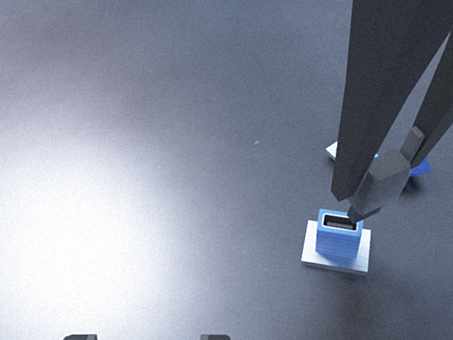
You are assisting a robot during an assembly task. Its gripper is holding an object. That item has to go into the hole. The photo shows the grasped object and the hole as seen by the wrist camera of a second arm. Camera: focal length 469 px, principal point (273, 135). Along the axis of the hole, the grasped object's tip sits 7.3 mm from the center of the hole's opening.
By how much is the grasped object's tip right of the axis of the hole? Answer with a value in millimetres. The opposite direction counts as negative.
+8

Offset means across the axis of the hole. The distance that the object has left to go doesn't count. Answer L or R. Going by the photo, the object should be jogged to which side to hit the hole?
L

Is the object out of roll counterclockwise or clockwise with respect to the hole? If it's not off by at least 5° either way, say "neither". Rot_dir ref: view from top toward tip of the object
counterclockwise

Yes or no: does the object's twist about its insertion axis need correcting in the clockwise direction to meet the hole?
Yes

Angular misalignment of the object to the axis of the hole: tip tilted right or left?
left

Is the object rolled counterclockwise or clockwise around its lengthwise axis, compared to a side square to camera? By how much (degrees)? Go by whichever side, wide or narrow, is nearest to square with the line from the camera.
32° clockwise

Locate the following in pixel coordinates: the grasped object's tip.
(362, 213)

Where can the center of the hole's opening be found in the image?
(340, 222)

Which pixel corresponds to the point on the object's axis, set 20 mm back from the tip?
(377, 183)

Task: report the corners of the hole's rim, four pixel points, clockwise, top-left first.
(324, 214), (357, 219), (356, 231), (322, 225)

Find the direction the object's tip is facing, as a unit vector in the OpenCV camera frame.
[-0.10, 0.63, 0.77]

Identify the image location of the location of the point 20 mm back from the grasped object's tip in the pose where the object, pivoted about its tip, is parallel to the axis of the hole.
(369, 181)

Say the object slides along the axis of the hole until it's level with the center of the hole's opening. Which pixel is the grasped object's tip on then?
(360, 223)
